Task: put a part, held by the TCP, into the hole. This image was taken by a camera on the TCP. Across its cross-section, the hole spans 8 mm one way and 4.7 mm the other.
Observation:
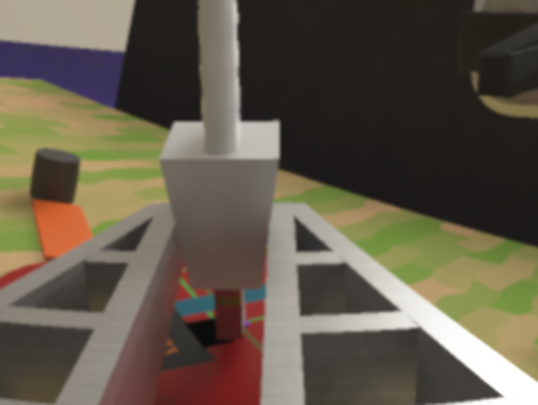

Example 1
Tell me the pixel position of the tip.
[231, 327]
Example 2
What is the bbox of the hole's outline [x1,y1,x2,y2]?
[184, 317, 234, 347]
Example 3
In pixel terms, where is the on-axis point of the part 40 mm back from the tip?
[219, 61]
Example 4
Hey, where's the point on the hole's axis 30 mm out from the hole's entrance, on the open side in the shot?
[200, 140]
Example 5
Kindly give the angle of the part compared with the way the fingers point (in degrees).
88 degrees
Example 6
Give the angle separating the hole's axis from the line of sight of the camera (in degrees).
60 degrees
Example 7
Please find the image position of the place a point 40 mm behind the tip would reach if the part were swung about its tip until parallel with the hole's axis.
[221, 58]
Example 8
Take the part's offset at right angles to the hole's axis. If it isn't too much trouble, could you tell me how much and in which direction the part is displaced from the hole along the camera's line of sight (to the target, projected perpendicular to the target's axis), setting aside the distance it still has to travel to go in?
2 mm toward the camera
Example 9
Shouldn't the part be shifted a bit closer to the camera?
No
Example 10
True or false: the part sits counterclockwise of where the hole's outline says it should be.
False.
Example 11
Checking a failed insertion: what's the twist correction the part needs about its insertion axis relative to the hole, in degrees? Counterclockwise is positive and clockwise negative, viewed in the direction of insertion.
26°
